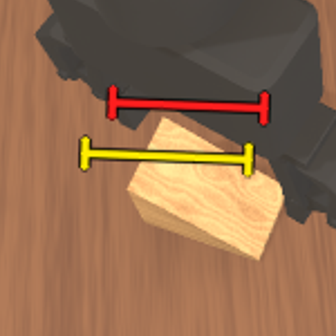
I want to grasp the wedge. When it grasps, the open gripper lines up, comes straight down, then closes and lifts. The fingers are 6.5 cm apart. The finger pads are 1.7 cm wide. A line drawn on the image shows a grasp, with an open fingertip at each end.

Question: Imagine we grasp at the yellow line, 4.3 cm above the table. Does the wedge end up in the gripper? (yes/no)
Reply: no
